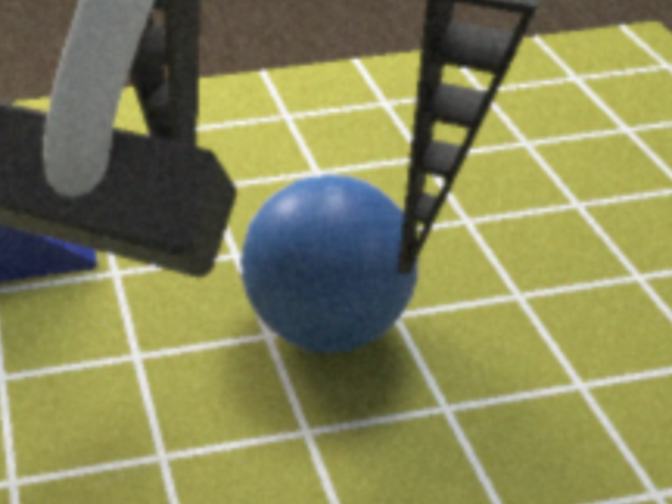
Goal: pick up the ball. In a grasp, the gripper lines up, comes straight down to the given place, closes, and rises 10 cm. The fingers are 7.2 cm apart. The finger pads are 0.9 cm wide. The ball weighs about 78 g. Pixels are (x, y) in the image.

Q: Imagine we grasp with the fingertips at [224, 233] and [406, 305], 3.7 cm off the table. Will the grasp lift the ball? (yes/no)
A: yes
